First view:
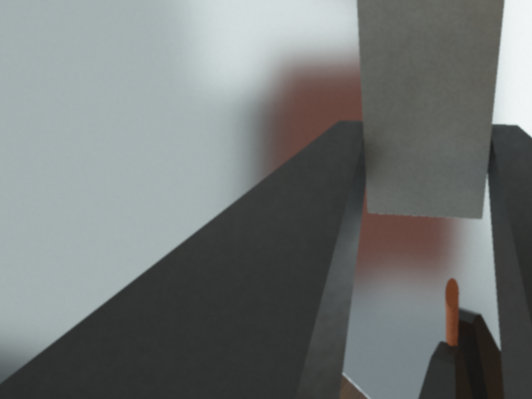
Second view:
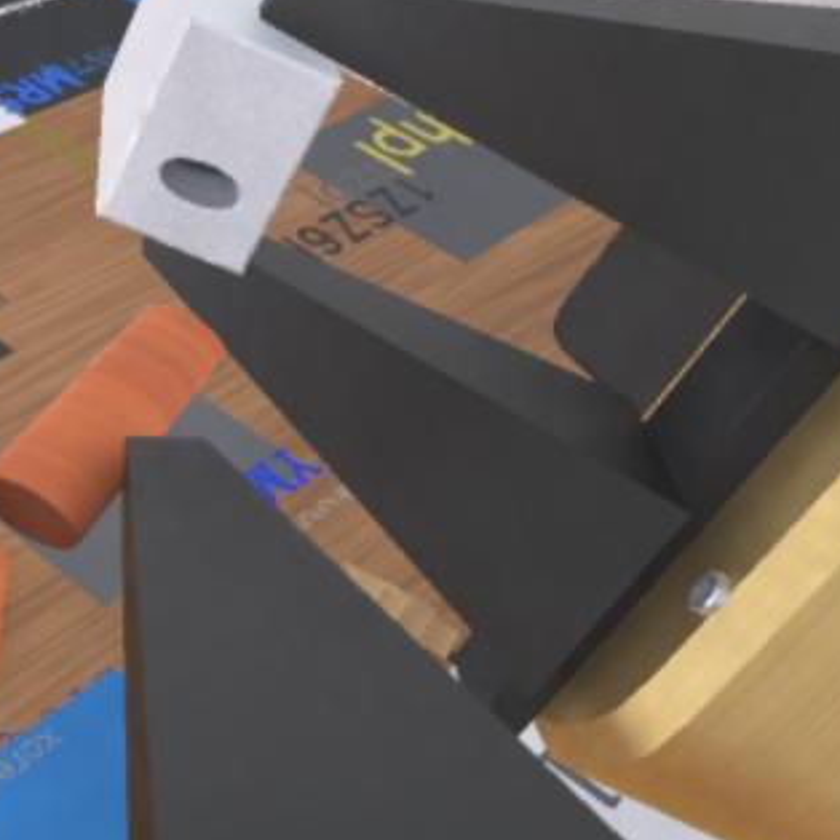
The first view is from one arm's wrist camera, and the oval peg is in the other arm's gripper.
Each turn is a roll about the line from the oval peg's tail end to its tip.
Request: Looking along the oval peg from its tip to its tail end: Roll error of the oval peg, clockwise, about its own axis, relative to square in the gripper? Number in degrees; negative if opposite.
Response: -24

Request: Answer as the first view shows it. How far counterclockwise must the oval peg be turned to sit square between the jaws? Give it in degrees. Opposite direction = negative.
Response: -24

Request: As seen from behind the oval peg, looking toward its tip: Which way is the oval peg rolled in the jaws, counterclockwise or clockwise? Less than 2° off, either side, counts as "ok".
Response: clockwise
